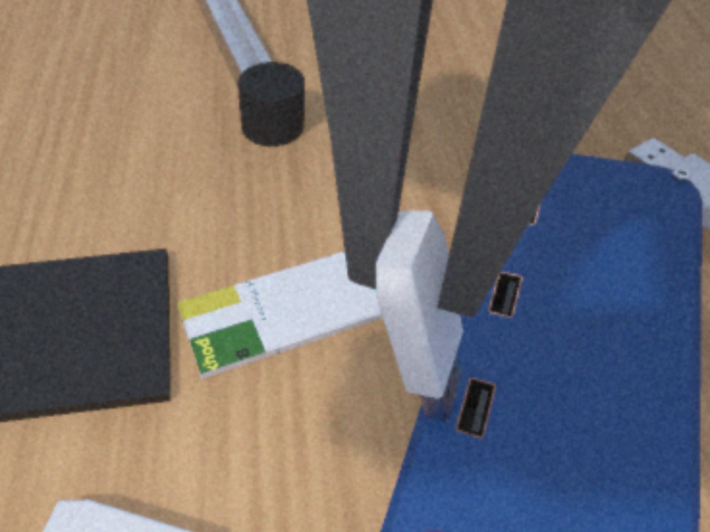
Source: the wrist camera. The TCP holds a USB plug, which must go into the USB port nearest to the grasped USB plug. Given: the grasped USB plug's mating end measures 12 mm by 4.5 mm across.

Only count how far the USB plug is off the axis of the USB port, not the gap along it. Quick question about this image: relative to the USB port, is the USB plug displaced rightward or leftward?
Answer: It's displaced leftward.
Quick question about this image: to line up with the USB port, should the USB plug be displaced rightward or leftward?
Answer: It should be displaced rightward.
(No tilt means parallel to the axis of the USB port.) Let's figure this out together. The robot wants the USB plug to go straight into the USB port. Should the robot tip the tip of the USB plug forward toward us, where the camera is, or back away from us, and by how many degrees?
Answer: Back away from us, 2 degrees.
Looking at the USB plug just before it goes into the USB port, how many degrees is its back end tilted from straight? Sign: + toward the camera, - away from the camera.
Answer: -2°
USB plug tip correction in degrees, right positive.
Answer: -11
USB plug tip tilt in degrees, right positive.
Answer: 11
